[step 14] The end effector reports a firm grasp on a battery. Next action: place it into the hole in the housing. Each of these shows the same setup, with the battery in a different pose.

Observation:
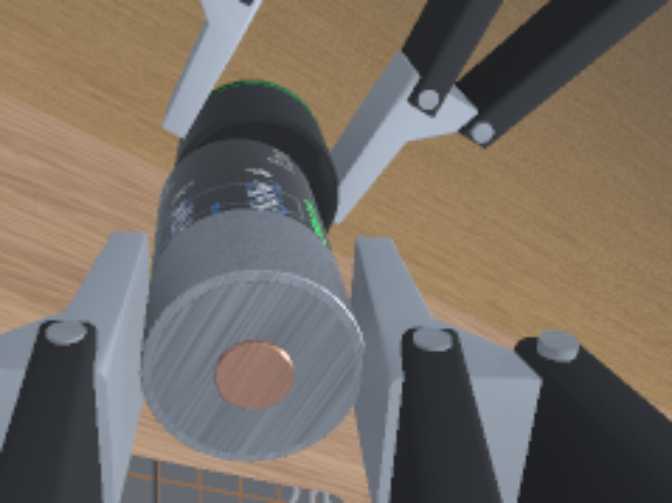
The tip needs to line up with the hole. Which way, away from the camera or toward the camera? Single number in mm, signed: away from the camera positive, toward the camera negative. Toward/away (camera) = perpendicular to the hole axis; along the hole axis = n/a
-1.6

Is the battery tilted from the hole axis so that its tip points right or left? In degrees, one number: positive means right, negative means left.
-2

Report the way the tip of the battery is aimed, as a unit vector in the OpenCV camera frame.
[-0.07, -0.42, 0.91]

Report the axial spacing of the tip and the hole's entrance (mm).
4.9 mm

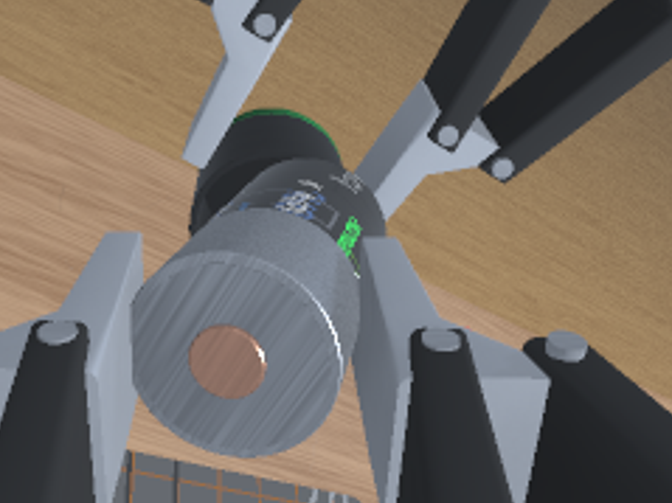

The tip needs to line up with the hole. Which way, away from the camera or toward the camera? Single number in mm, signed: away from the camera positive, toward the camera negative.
0.7

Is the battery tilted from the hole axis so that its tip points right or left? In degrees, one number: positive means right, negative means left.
14

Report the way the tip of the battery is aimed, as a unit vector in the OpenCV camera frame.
[0.24, -0.32, 0.92]

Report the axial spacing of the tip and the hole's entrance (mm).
4.6 mm
